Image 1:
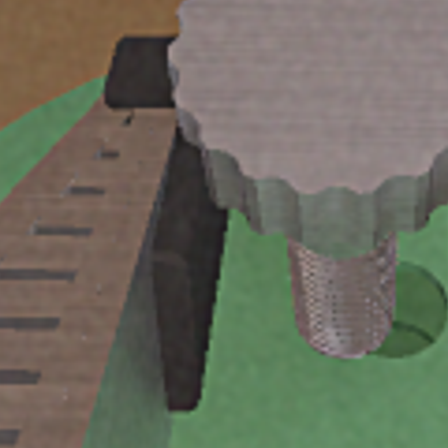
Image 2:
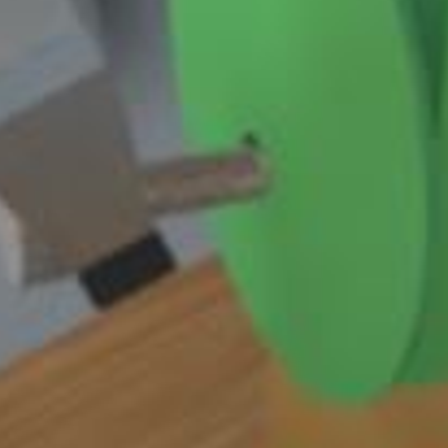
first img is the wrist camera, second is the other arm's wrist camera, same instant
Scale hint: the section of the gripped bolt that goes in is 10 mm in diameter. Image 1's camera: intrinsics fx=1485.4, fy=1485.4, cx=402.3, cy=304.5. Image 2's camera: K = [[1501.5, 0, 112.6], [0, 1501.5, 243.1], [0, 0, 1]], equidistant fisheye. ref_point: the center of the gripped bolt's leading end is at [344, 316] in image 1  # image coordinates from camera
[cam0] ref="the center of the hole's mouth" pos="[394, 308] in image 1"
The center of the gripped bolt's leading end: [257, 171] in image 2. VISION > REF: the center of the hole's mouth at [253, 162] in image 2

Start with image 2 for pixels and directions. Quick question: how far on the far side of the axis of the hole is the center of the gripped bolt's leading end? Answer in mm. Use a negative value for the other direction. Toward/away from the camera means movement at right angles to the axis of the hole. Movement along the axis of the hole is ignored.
-4.9

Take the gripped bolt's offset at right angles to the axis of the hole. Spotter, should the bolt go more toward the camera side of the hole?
No

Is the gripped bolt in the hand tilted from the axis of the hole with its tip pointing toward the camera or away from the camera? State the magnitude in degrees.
0 deg

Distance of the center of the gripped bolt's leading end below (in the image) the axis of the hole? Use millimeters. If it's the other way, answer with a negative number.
1.6

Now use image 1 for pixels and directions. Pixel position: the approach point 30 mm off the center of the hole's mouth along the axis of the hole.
[395, 143]

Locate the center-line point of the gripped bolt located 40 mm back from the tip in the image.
[336, 85]

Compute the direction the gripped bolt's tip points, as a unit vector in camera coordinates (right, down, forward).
[-0.02, 0.44, 0.90]

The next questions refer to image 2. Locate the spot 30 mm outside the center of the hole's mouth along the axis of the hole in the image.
[89, 196]

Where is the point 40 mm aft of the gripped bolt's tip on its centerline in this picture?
[30, 212]

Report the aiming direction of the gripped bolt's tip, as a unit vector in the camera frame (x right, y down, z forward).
[0.95, -0.18, 0.24]

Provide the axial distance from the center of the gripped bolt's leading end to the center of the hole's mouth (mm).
1.4 mm

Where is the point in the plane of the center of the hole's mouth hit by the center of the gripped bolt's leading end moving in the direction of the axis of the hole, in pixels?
[265, 169]

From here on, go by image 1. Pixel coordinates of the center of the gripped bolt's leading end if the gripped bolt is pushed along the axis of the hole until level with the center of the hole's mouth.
[345, 322]
